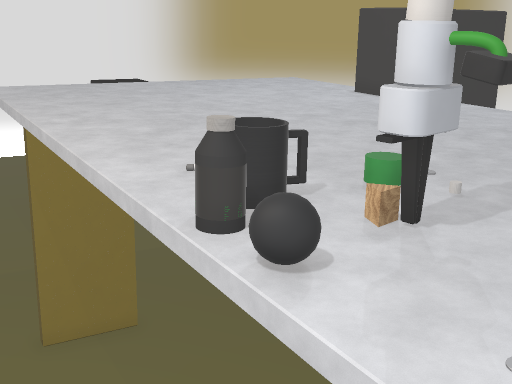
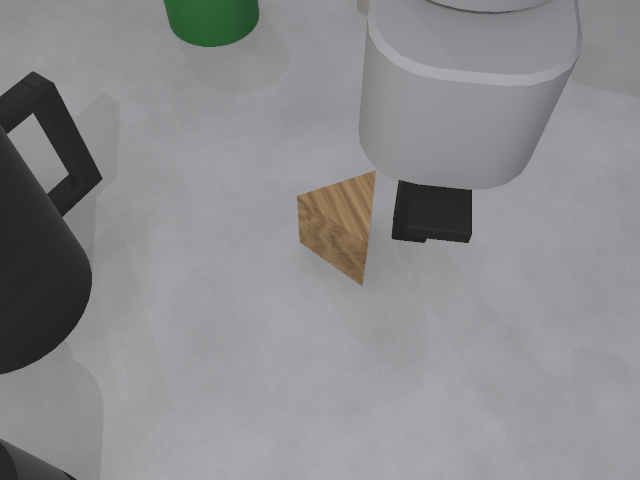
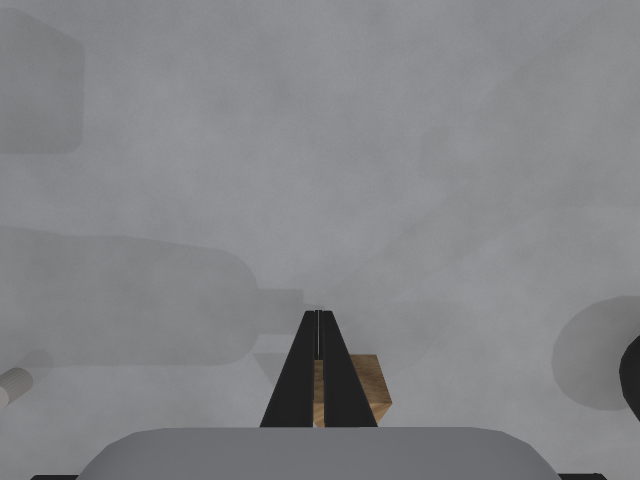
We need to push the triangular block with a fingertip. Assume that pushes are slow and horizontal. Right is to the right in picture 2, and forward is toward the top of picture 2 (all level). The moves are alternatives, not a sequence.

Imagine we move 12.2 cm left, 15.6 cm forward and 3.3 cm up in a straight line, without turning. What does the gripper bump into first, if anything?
The triangular block

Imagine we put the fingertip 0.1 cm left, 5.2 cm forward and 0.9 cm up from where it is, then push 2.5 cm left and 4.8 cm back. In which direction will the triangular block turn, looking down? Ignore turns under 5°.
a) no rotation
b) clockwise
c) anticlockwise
b

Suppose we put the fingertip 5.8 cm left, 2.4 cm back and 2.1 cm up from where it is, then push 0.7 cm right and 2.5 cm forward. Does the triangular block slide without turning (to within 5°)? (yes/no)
no

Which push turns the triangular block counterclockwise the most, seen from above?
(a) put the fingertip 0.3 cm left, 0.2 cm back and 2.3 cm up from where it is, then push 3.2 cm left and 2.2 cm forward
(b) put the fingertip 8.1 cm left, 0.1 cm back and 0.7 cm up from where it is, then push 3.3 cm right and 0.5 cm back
(a)

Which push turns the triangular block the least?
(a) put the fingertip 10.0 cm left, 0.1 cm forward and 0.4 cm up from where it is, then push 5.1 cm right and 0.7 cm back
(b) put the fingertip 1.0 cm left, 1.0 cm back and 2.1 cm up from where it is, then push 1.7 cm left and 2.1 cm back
(a)

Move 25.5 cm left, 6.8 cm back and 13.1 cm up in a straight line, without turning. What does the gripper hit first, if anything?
The triangular block

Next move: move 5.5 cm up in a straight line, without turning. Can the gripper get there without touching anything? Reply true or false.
true
